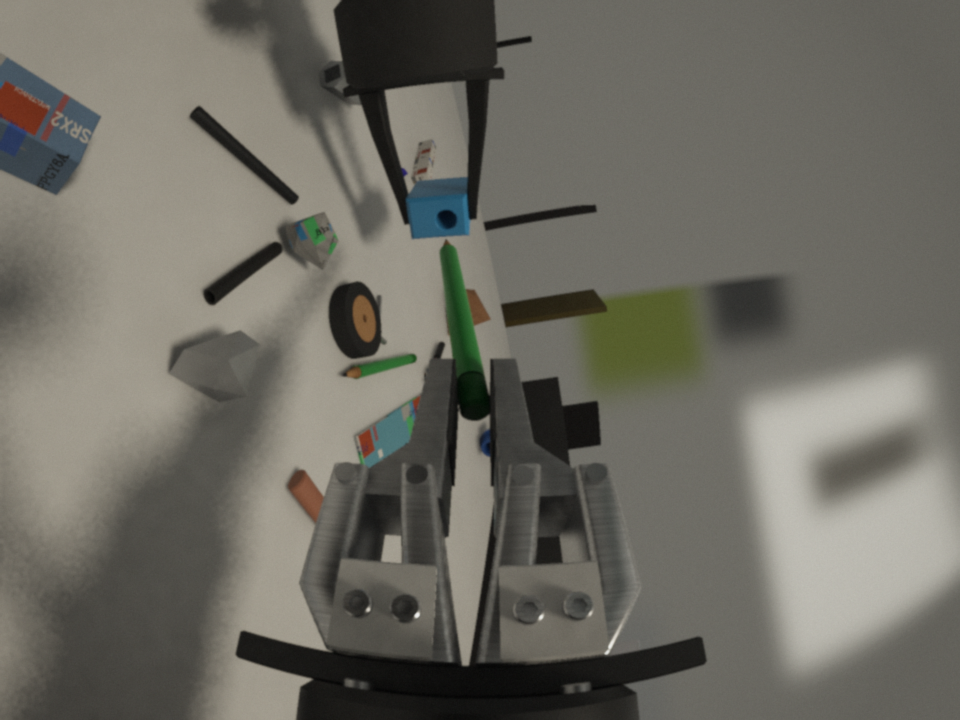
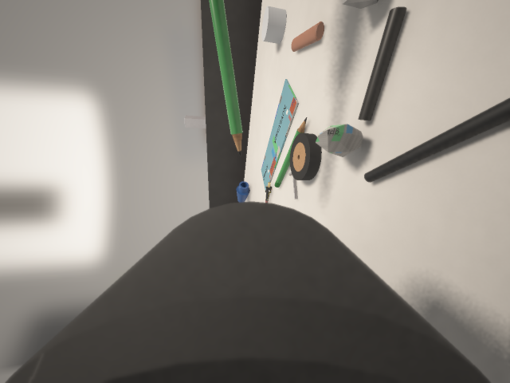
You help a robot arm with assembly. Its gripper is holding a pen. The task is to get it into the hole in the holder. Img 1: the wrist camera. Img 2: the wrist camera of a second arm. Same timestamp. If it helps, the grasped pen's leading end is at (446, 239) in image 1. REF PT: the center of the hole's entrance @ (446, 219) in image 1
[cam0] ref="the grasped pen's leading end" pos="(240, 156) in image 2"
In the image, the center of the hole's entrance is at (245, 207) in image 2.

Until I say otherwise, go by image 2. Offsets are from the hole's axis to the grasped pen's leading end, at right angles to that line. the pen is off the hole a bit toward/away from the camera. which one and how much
toward, 4.0 mm
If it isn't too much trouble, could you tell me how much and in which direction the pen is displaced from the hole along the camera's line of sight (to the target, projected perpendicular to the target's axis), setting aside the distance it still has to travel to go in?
4.0 mm toward the camera
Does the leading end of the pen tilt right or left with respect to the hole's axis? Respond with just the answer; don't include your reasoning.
Right
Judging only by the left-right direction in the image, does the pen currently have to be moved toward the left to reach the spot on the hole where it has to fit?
No
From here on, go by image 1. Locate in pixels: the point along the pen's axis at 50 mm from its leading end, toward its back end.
(453, 284)
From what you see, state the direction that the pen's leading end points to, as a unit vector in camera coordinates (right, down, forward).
[-0.13, -0.64, 0.76]
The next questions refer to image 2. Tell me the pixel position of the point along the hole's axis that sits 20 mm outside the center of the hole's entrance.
(245, 185)
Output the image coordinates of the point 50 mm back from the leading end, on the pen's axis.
(229, 83)
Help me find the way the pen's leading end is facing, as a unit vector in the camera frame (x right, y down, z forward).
[0.13, 0.94, 0.33]
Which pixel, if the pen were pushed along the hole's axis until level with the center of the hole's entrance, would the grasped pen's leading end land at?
(241, 209)
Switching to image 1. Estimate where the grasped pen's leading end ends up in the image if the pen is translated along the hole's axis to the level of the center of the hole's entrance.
(451, 213)
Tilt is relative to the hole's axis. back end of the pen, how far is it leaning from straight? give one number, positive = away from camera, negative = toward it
-2°
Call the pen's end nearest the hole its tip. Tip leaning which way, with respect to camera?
Away from the camera.
